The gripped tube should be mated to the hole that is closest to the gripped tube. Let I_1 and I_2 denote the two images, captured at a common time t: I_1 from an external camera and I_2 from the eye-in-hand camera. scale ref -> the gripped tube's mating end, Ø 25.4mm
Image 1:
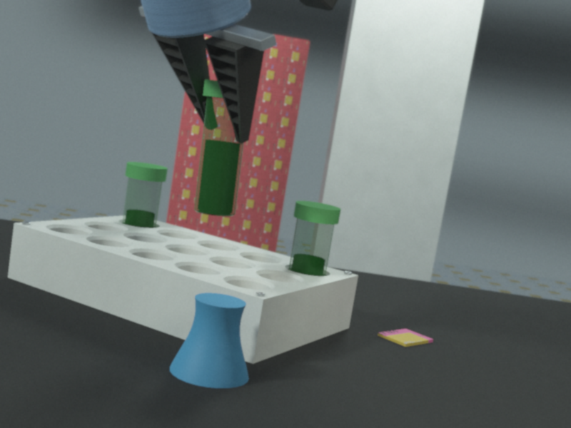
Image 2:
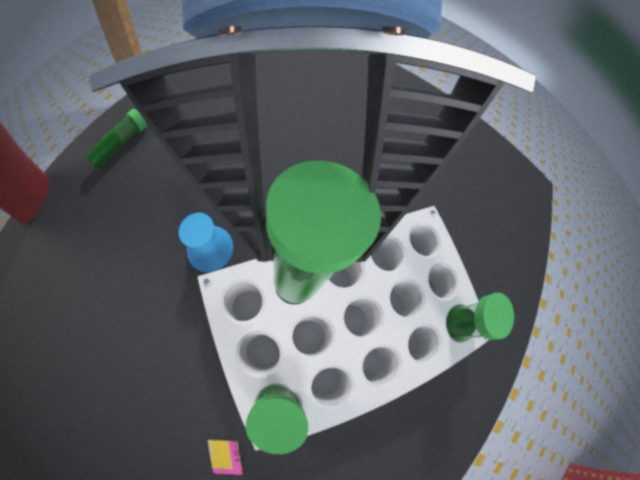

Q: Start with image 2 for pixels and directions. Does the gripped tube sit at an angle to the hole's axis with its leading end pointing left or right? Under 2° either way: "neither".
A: left
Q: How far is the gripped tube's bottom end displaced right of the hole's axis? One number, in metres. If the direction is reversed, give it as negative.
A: -0.0002
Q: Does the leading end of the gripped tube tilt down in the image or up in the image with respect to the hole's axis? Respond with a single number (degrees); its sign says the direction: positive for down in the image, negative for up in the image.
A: 1
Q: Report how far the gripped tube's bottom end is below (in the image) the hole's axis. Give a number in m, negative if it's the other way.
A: 0.0050
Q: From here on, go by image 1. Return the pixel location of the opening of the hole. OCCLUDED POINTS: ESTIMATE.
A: (199, 267)
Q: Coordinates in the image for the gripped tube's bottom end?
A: (214, 213)
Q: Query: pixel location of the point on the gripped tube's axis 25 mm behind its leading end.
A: (219, 173)
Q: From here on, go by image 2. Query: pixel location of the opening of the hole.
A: (294, 284)
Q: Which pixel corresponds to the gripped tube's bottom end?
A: (296, 280)
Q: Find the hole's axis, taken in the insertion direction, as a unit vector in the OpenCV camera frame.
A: [-0.10, 0.36, 0.93]
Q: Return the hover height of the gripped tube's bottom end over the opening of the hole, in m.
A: 0.0350
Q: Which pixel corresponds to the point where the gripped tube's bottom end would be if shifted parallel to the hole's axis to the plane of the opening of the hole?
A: (294, 292)
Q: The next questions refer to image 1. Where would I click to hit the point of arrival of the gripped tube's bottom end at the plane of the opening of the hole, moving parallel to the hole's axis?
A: (206, 267)
